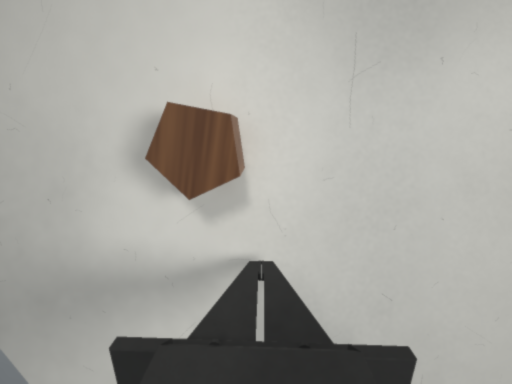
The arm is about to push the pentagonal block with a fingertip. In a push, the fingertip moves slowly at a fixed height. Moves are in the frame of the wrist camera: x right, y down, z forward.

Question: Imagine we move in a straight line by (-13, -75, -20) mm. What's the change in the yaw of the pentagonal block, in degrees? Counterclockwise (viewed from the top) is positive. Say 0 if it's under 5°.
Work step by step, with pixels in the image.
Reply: The push goes from (261, 263) to (241, 155).
In the image, it goes mostly up.
The center of mass is at (202, 149).
The push's line passes right of the center of mass.
Pushing up, right of the center of mass, turns it counterclockwise.
Answer: 17
